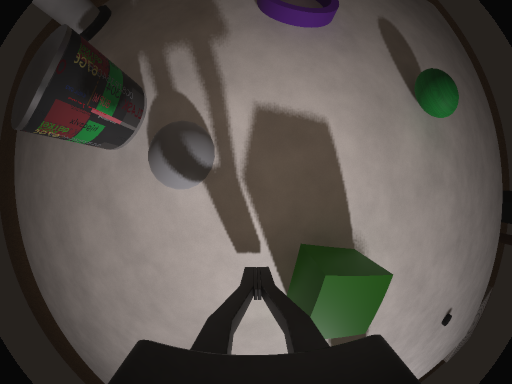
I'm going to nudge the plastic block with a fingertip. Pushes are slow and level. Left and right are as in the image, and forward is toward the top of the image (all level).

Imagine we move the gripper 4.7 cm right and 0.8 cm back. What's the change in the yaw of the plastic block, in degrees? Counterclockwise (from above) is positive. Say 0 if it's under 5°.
0

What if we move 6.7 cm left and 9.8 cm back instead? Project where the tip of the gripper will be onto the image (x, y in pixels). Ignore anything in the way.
[194, 343]

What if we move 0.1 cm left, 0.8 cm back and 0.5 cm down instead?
[255, 277]
